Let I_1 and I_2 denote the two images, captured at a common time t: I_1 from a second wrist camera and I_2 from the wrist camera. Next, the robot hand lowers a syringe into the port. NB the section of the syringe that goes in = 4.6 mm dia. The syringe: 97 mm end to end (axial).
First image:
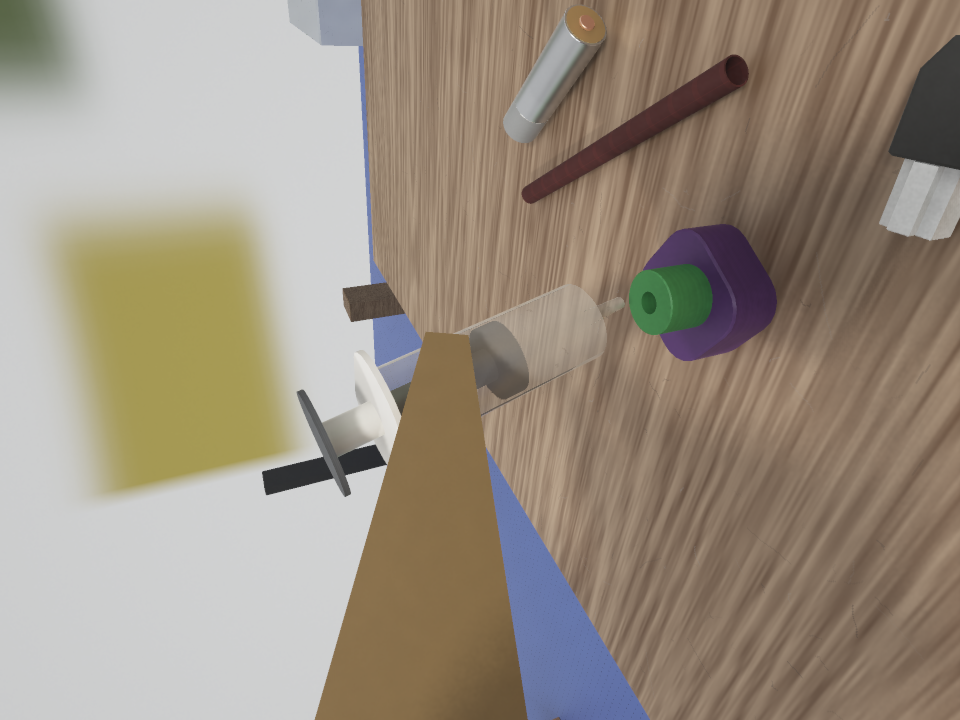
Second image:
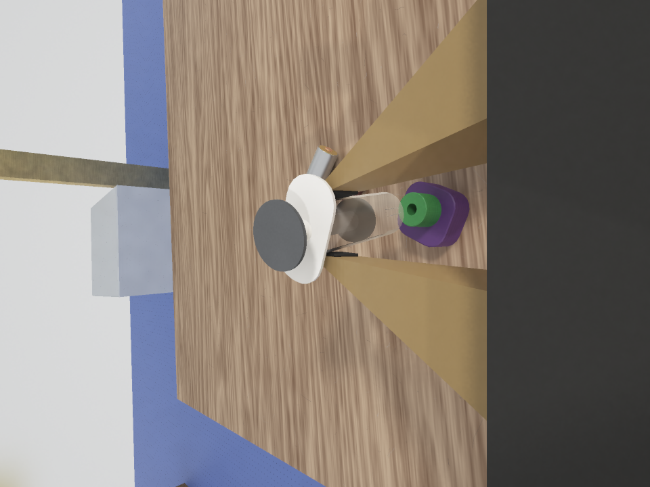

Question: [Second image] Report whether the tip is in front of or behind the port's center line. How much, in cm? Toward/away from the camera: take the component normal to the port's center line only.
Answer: Behind, 0.34 cm

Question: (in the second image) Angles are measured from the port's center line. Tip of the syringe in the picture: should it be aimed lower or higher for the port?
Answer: lower

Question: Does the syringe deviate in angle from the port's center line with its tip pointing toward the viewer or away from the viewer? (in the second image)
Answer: Away
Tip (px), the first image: [620, 302]
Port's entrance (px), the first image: [648, 303]
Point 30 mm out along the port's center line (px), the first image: [563, 318]
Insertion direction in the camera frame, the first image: [0.92, -0.17, 0.35]
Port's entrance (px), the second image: [411, 209]
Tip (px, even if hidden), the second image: [398, 210]
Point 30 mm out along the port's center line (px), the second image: [377, 206]
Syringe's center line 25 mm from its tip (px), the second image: [375, 215]
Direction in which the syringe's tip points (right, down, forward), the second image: [0.64, -0.15, 0.76]
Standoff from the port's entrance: 0.77 cm
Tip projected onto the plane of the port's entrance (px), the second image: [406, 211]
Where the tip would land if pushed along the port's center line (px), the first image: [641, 298]

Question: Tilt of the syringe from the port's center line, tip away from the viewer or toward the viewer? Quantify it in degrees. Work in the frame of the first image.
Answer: Away, 1°

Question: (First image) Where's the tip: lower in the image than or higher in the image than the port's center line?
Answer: Higher

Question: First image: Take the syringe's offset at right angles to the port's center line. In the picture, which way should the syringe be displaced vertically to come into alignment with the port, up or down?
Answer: Down
